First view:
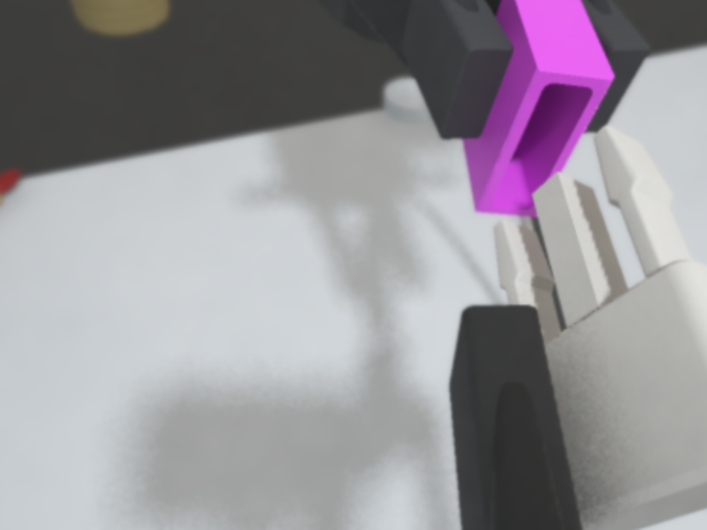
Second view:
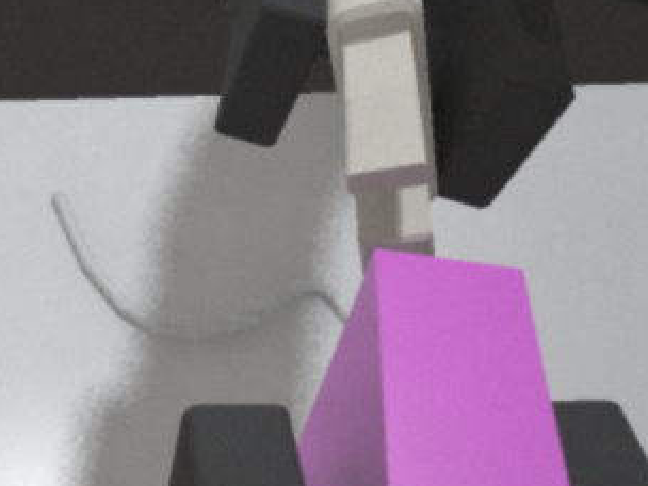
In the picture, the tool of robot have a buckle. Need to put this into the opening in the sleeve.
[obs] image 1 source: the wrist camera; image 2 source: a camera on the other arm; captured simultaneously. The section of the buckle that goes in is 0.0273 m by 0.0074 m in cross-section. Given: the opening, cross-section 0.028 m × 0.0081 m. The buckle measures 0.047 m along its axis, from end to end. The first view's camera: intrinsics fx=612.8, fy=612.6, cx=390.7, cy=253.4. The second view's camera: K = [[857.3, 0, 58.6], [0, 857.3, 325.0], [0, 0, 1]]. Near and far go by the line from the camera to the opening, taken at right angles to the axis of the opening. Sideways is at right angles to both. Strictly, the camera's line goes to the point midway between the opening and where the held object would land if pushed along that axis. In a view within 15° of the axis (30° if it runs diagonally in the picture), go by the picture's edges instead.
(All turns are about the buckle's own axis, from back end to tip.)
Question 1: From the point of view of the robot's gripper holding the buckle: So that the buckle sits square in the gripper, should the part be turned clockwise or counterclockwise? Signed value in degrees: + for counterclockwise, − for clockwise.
31
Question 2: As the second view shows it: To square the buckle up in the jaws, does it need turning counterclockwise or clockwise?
clockwise
